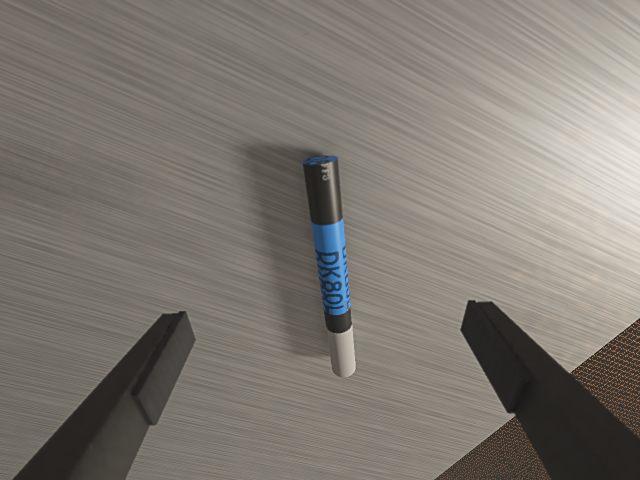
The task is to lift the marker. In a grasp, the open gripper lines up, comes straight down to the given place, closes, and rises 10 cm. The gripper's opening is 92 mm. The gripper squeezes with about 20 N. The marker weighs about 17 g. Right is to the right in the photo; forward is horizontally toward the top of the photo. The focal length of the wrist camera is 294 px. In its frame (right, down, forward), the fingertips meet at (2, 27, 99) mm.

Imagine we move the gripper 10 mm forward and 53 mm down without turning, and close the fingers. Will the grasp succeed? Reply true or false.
false

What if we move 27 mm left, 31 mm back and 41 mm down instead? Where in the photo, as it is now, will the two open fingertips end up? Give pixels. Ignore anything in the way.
(181, 311) and (361, 305)

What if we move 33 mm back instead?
(209, 386) and (443, 378)
